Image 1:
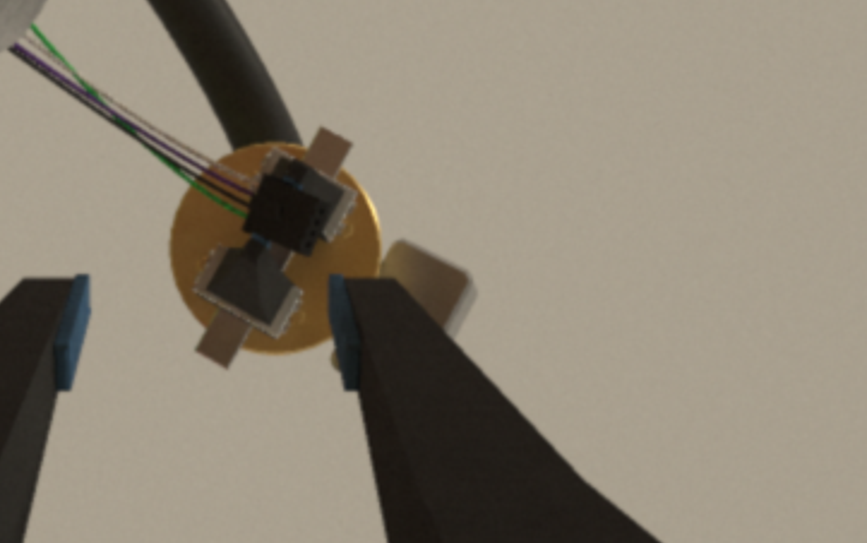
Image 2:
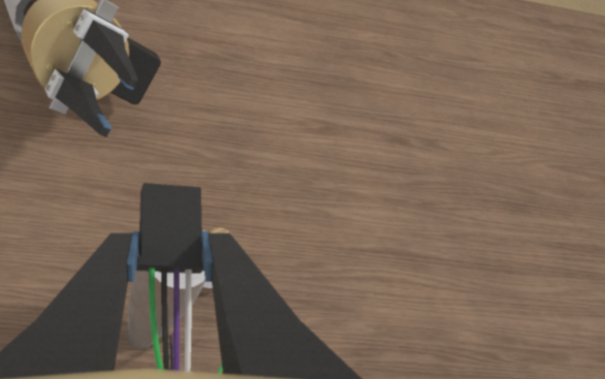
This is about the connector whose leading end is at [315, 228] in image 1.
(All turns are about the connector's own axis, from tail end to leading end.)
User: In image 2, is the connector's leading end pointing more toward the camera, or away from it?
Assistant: Away

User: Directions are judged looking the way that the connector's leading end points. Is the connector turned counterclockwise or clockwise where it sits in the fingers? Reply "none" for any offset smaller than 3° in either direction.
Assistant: Clockwise

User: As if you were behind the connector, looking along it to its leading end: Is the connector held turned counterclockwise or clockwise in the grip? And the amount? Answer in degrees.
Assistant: 10.9° clockwise

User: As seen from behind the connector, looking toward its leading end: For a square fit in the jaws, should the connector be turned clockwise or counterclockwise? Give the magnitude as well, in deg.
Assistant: 10.9° counterclockwise
